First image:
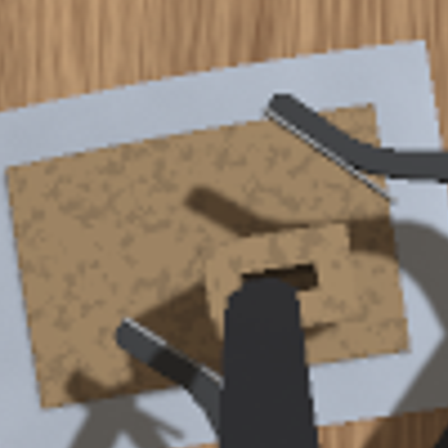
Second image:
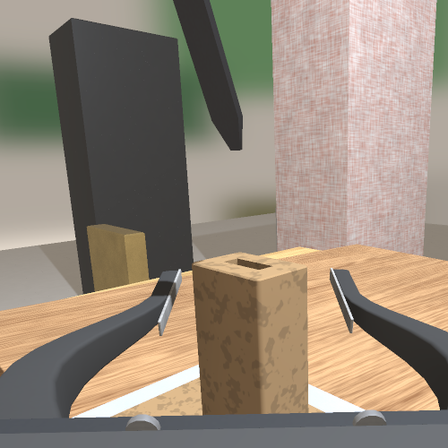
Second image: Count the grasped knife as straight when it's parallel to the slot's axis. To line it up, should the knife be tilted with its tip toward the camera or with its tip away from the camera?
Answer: Tilt it 13.9° with its tip toward the camera.

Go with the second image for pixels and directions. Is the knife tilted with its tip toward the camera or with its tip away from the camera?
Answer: It's tilted 13.9° with its tip away from the camera.

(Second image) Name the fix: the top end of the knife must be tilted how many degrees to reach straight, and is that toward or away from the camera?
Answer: 13.9 degrees away from the camera

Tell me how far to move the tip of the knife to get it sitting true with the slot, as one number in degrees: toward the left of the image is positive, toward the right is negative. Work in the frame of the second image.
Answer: 14.4°

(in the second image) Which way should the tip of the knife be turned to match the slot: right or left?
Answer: Left

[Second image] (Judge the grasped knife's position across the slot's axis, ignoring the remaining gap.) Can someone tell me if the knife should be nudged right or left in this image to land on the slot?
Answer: It should be nudged right.
